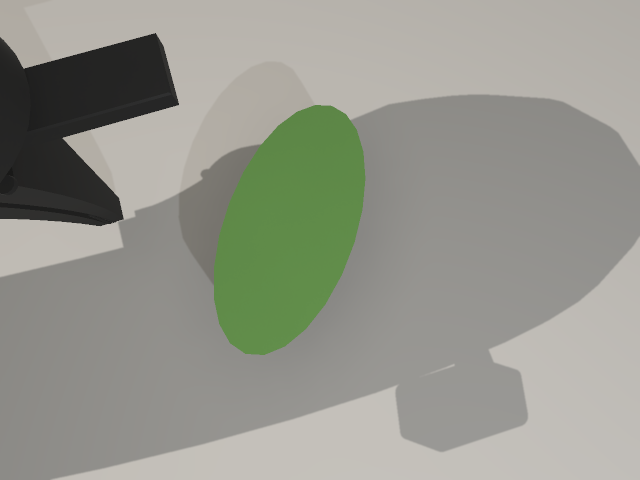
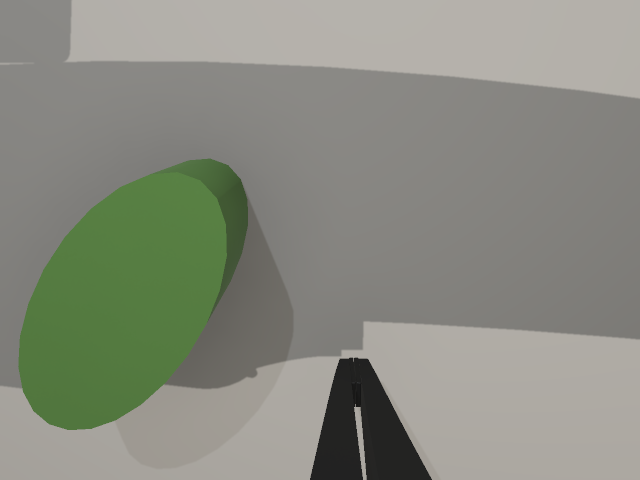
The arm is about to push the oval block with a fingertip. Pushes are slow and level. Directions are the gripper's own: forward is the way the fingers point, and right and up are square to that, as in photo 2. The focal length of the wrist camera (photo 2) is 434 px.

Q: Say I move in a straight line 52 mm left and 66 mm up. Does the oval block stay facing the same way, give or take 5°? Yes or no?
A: No

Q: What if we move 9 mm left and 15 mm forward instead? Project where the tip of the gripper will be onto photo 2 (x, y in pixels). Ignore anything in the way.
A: [331, 349]

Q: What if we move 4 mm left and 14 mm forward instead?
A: [342, 350]
